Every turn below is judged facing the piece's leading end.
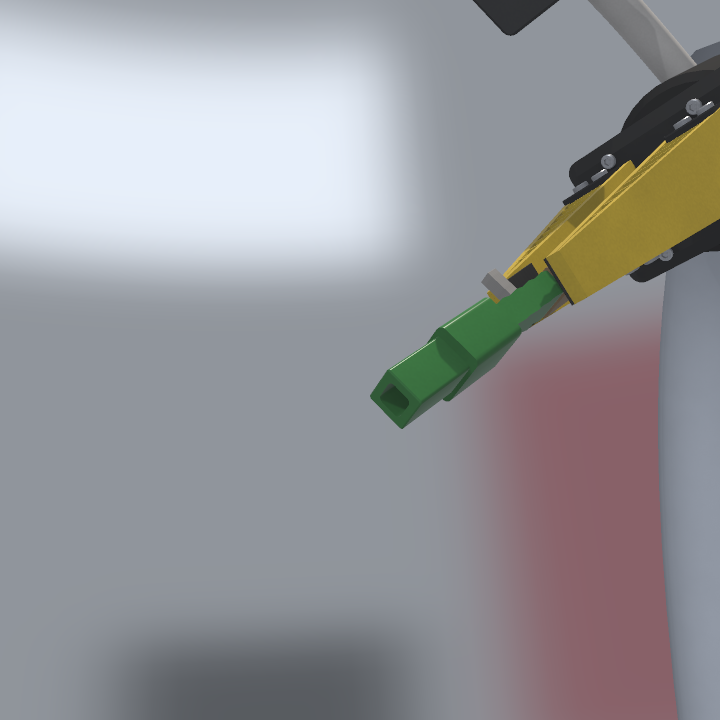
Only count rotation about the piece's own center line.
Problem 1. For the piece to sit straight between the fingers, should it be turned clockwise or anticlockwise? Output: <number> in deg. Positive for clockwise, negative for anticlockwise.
19

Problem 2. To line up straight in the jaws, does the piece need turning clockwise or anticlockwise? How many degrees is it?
19° clockwise
